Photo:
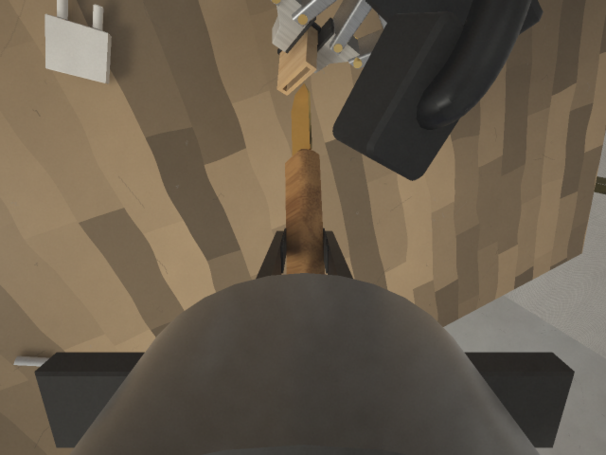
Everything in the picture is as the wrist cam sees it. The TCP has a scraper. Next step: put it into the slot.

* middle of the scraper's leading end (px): [299, 89]
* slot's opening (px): [295, 79]
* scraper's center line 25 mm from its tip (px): [301, 131]
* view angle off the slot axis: 46 degrees
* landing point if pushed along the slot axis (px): [299, 88]
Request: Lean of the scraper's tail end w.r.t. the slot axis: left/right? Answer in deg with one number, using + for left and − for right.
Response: -4
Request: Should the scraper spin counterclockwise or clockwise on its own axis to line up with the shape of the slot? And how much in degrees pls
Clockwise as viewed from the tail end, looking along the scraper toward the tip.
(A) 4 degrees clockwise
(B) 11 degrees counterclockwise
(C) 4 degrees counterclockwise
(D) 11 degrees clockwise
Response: D
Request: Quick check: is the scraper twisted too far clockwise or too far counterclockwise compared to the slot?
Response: counterclockwise
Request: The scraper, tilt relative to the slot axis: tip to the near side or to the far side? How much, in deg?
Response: 3 degrees to the near side
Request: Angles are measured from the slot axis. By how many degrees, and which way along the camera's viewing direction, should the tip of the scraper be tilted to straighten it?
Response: 3° away from the camera
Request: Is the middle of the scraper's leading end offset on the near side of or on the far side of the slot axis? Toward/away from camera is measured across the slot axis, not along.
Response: far side
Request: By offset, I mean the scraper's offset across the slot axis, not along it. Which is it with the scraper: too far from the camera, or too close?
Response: Too far from the camera, 6 mm.
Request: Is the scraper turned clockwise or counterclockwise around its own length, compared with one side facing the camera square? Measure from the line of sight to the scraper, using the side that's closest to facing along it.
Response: clockwise
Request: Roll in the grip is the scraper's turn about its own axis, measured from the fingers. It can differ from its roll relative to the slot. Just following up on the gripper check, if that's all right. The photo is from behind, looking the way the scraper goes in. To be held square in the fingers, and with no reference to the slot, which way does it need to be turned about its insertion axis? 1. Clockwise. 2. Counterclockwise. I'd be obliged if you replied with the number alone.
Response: 2
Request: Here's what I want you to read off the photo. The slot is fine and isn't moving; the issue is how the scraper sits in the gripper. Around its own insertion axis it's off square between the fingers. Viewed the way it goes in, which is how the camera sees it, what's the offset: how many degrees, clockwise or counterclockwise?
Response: 29 degrees clockwise
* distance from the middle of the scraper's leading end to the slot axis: 7 mm
